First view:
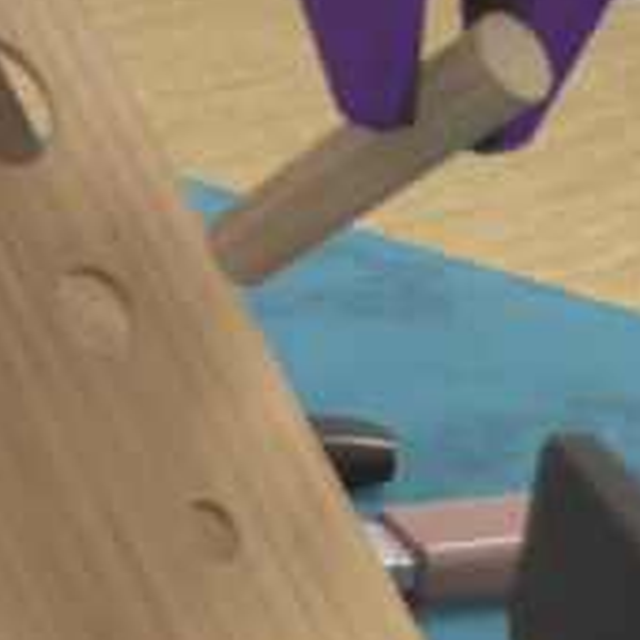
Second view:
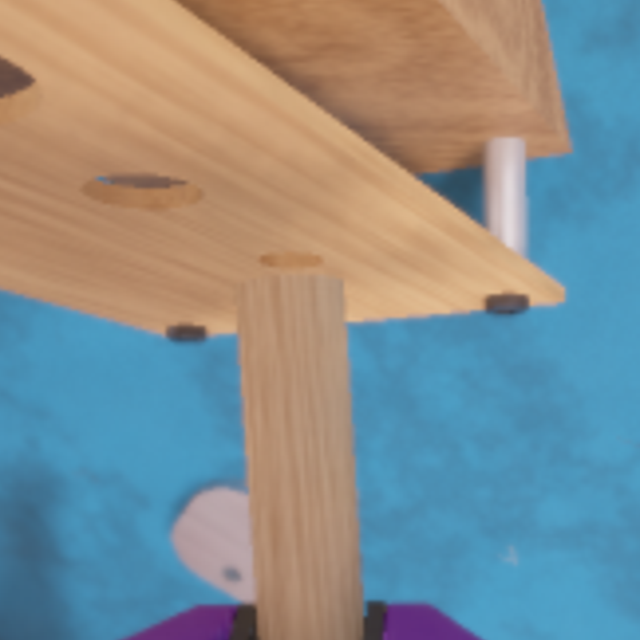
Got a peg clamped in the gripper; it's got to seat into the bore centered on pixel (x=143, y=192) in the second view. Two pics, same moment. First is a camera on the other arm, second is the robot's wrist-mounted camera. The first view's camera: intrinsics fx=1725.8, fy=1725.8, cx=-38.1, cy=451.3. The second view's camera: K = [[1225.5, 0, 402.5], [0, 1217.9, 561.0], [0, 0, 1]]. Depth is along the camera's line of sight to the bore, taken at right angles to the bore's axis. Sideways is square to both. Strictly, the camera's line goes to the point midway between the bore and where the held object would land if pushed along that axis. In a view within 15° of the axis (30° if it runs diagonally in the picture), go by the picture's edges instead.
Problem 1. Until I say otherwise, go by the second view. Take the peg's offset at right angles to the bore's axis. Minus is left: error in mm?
11.6 mm
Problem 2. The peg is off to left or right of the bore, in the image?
Right
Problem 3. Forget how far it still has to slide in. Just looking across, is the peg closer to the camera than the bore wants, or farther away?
closer
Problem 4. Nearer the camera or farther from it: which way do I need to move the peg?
Farther from it.
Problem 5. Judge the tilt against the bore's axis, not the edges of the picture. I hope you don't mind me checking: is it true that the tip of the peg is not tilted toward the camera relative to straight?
No
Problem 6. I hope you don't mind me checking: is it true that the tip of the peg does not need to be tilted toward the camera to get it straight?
Yes
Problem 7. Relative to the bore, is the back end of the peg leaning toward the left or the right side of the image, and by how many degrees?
Toward the right side, 3 degrees
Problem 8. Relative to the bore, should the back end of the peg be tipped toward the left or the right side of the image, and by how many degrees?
Toward the left side, 3 degrees
